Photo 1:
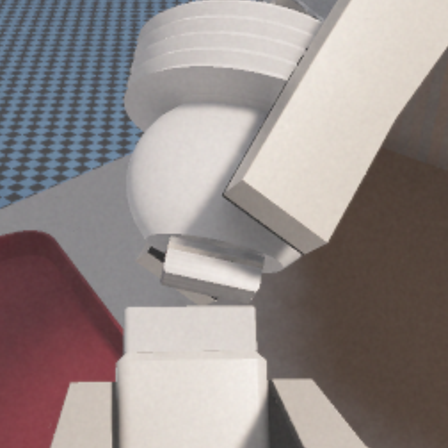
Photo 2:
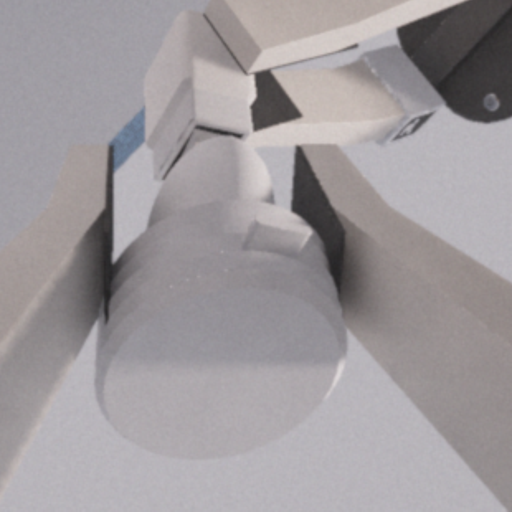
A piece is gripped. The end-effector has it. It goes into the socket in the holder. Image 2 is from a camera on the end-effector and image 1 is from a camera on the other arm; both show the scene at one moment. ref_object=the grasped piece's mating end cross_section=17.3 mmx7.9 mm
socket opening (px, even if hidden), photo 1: [186, 314]
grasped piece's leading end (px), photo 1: [207, 288]
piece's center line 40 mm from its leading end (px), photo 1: [245, 95]
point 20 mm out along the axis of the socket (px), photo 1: [183, 206]
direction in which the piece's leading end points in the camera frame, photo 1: [-0.21, 0.95, -0.25]
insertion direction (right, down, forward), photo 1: [0.02, 0.98, -0.17]
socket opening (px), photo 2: [201, 157]
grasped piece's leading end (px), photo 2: [198, 165]
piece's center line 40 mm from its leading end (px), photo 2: [214, 334]
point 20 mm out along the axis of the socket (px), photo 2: [207, 244]
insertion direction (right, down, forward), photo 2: [-0.01, -0.77, 0.63]
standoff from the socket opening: 5 mm
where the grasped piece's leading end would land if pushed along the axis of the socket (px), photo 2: [197, 143]
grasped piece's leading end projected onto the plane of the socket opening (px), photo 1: [208, 317]
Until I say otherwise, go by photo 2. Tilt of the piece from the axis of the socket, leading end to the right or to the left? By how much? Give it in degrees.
left, 1.2°
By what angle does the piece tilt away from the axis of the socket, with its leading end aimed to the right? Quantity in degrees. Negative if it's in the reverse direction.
-1.2
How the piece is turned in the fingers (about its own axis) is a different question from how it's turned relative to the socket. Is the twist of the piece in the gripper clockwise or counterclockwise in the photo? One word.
clockwise
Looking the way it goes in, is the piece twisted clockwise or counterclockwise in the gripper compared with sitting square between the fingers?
It's twisted clockwise in the gripper.
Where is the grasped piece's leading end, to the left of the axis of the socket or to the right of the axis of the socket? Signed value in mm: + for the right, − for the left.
-1
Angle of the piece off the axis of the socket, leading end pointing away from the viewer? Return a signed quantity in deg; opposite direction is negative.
13.8
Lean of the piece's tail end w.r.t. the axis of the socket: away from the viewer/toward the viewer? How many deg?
toward, 13.8°
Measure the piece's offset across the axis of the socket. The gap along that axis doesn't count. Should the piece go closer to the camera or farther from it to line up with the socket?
Farther
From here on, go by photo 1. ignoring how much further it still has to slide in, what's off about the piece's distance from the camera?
it's too far
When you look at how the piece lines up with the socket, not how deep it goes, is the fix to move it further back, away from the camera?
No
